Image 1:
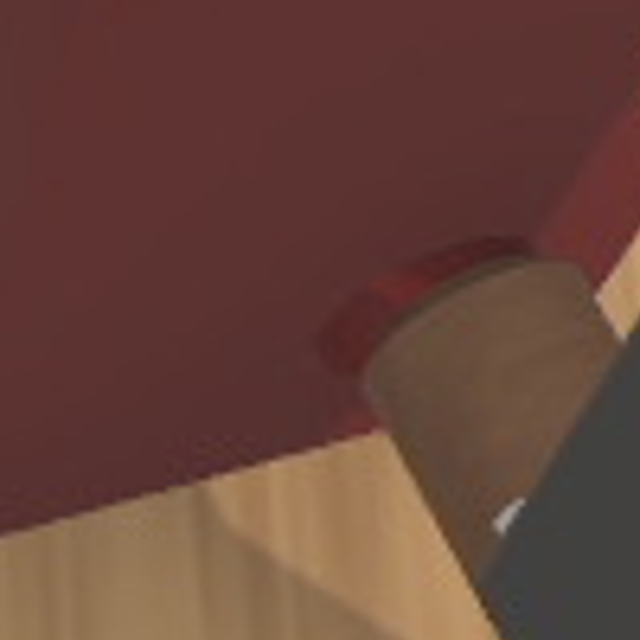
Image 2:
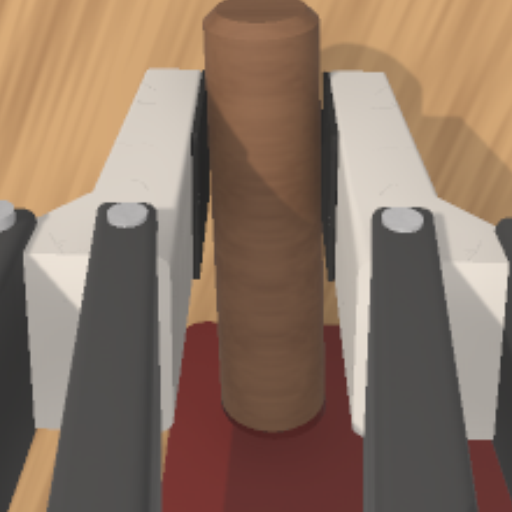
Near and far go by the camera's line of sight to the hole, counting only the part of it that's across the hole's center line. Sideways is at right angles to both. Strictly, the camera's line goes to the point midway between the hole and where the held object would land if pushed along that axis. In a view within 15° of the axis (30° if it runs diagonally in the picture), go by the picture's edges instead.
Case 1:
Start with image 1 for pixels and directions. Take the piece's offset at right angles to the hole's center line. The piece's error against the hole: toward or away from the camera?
Toward
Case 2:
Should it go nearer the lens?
No
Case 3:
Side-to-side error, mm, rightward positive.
2.2 mm
